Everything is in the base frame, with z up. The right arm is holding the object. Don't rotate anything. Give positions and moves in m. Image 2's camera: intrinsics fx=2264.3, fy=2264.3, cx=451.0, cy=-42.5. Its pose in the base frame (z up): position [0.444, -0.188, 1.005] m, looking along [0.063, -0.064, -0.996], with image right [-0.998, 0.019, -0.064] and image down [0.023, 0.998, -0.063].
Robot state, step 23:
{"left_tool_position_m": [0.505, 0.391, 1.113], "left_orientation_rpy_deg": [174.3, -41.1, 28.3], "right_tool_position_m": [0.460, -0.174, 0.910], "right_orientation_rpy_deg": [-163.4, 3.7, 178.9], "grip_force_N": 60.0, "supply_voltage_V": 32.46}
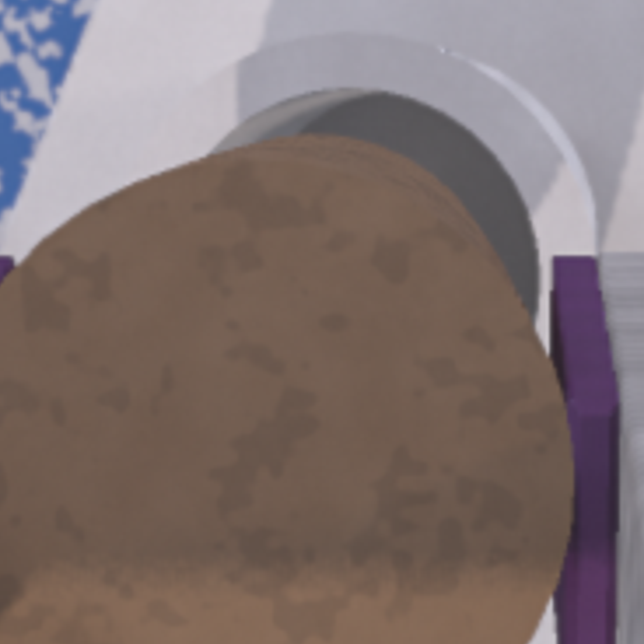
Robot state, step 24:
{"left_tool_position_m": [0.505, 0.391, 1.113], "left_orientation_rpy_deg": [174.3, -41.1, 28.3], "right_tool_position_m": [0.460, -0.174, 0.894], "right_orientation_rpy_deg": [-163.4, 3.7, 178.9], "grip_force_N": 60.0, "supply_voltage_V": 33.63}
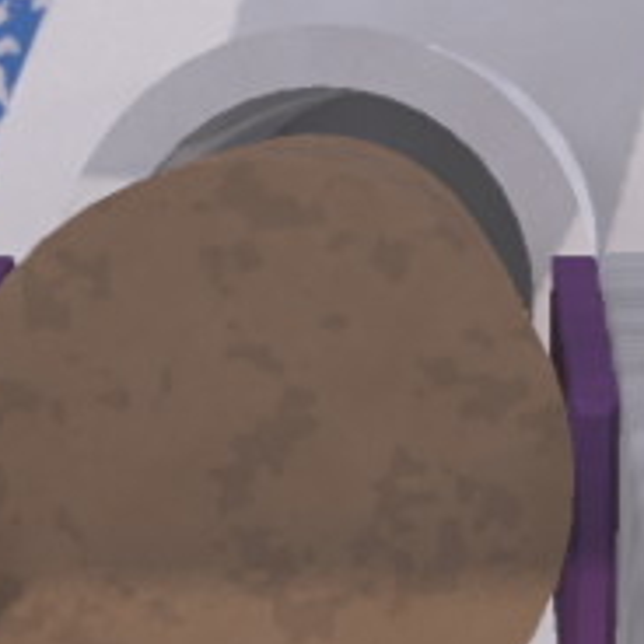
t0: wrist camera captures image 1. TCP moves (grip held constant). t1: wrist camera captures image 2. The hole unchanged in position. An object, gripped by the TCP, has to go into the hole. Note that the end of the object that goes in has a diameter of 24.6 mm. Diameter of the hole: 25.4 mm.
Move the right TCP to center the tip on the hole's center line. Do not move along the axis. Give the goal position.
[0.460, -0.175, 0.894]

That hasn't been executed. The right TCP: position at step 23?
[0.460, -0.174, 0.910]
